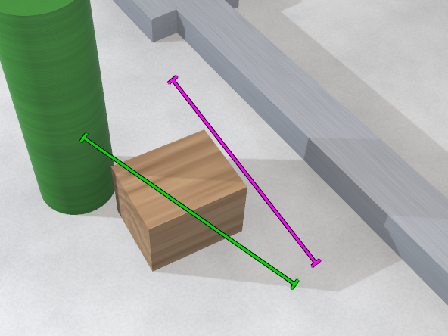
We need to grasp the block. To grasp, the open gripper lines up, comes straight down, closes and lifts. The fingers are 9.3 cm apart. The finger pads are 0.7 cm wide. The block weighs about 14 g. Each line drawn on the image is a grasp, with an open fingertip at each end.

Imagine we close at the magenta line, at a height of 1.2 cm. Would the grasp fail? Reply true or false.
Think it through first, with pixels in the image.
Open fingertips: [172, 79] and [315, 263]
Way in: clear.
Between the pads: nothing. They close 0.4 cm to the side of it.
Answer: true
